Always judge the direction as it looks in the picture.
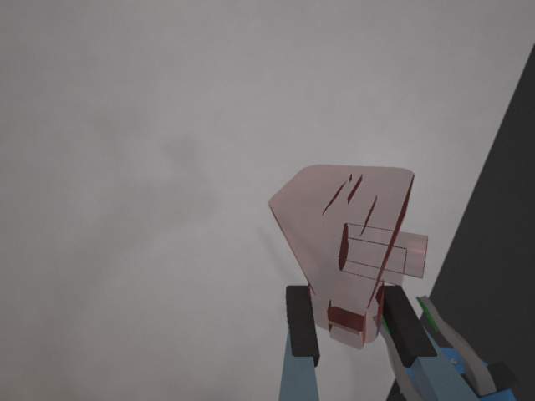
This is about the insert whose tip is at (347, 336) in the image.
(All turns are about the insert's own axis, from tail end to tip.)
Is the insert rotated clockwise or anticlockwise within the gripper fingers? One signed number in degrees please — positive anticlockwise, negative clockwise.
-31.3

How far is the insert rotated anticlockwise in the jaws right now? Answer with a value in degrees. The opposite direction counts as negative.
-31.3
